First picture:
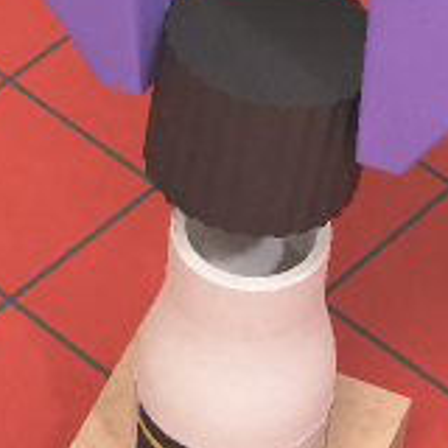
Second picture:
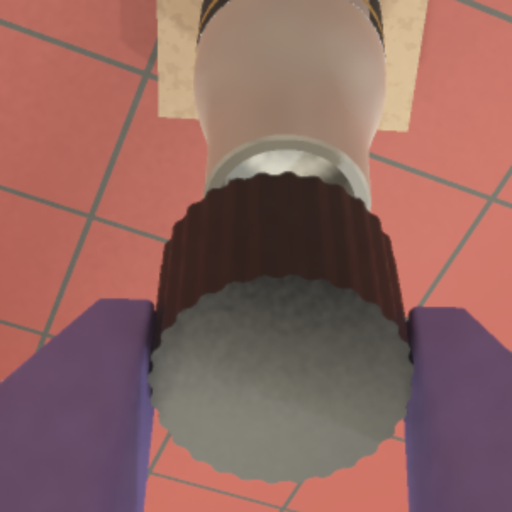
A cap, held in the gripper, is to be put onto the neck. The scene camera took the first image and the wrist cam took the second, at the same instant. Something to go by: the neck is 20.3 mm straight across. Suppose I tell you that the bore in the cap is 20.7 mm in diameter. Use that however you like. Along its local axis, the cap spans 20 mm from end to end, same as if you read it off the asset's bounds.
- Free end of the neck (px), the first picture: [251, 227]
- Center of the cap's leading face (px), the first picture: [250, 164]
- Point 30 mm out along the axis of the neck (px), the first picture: [269, 57]
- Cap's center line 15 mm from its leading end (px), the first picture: [269, 69]
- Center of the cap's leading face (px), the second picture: [278, 275]
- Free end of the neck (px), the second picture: [286, 206]
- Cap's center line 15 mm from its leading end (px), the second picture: [280, 355]
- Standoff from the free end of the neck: 11.8 mm
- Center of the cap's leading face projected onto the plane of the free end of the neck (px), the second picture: [280, 210]
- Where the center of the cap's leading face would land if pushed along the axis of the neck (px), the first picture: [243, 228]
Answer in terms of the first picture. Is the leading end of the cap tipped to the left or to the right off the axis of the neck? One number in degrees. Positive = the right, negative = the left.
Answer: -4
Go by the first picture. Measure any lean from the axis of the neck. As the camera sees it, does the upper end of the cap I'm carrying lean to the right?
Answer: Yes
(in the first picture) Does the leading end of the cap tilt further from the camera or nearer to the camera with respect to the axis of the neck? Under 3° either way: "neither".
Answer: Nearer
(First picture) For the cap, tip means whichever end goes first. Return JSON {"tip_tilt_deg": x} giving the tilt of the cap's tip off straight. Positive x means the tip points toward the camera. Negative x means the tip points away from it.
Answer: {"tip_tilt_deg": 7}
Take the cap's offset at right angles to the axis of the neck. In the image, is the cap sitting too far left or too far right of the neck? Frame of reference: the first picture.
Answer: Left
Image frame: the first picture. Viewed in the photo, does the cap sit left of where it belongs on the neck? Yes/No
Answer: Yes
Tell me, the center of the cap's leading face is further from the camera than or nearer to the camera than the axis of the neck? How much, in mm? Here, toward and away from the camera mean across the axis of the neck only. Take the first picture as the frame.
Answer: 0.4 mm nearer
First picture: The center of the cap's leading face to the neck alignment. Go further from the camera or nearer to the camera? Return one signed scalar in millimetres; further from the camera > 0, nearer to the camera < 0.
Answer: 0.4
